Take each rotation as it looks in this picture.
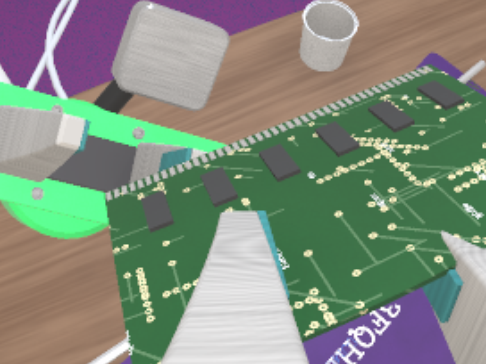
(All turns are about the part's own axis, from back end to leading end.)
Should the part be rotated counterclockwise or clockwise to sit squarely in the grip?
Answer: Clockwise
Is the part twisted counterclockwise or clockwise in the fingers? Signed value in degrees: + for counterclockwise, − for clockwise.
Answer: +19.3
